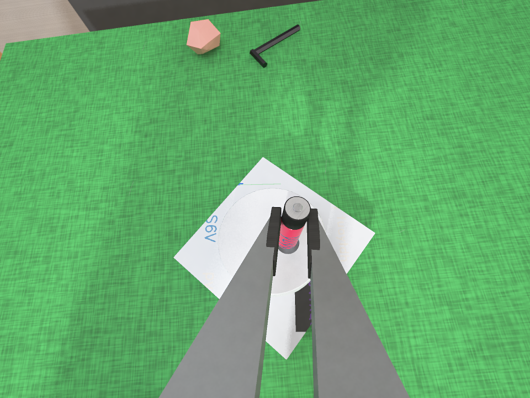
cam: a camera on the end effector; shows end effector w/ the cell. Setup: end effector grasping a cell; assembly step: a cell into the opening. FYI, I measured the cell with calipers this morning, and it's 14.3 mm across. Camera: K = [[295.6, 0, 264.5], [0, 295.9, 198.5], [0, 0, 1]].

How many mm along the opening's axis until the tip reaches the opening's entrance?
Can't tell exactly from nearly end-on: about 0 to 16 mm. A side view would help.
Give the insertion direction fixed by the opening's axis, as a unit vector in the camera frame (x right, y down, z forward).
[0.08, 0.37, 0.93]
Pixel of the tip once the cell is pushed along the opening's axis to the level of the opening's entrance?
[286, 243]
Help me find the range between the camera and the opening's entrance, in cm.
21.3 cm
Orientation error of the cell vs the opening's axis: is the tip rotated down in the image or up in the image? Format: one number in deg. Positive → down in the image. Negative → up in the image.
5
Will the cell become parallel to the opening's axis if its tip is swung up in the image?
Yes
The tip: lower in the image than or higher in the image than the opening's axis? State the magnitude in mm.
Lower, 0.4 mm
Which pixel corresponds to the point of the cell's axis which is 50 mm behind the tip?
[297, 207]
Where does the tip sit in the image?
[286, 239]
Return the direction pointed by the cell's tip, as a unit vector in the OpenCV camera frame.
[-0.05, 0.45, 0.89]
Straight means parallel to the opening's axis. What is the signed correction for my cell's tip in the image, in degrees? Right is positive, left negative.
7°
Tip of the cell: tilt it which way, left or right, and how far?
7° to the right
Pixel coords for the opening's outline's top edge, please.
[287, 231]
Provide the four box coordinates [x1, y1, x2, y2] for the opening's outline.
[276, 231, 299, 254]
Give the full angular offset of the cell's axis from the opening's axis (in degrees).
9°
